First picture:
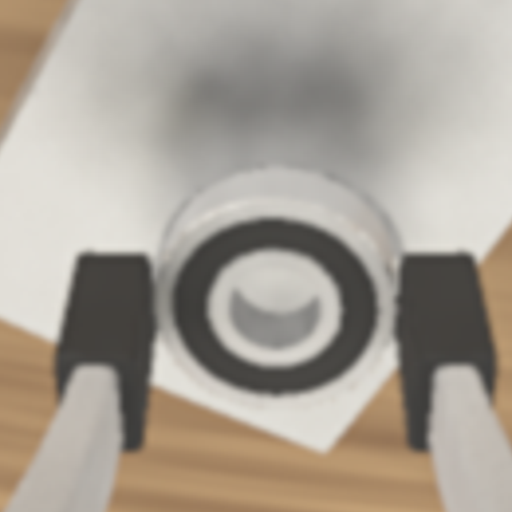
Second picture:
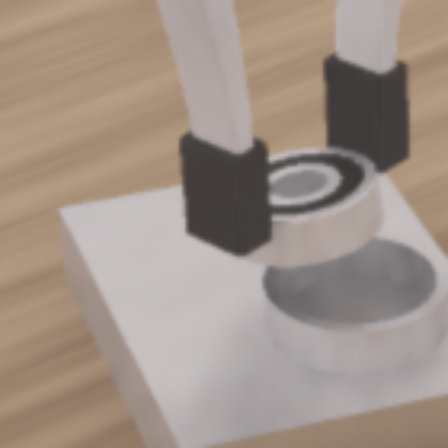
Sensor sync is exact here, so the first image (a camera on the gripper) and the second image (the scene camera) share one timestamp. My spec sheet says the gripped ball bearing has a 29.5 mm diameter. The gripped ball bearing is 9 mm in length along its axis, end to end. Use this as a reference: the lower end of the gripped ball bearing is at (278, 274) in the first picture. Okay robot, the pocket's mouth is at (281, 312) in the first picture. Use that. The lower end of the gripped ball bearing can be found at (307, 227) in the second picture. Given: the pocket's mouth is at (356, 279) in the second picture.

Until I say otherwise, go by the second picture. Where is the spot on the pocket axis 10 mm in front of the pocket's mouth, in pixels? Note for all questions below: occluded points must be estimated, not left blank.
(356, 233)

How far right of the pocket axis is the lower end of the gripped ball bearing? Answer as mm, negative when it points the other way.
-9

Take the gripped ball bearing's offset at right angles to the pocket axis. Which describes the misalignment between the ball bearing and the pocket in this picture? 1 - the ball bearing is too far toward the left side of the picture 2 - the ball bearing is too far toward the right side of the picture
1

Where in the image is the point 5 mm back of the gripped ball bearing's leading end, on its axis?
(303, 204)

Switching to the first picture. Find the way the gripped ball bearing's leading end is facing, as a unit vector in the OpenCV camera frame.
[0.05, -0.27, 0.96]

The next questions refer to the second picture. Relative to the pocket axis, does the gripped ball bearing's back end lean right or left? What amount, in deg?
left, 9°

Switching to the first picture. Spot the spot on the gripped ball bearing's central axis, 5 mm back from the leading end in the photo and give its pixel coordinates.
(276, 293)

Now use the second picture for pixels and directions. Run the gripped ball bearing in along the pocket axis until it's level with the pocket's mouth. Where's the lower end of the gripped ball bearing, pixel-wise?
(308, 258)

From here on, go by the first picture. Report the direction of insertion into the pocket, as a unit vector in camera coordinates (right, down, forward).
[0.00, -0.43, 0.90]

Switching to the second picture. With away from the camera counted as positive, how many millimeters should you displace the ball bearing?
-8 mm

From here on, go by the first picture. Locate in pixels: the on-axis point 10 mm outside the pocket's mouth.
(281, 360)

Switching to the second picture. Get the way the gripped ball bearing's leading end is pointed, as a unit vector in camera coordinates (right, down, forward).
[0.14, 0.83, 0.54]

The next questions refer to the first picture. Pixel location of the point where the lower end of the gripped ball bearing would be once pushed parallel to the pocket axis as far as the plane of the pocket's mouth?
(278, 243)

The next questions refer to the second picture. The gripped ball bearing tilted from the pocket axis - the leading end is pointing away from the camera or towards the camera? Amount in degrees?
towards, 4°

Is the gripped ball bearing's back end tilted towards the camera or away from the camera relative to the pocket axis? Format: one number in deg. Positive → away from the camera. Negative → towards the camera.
4
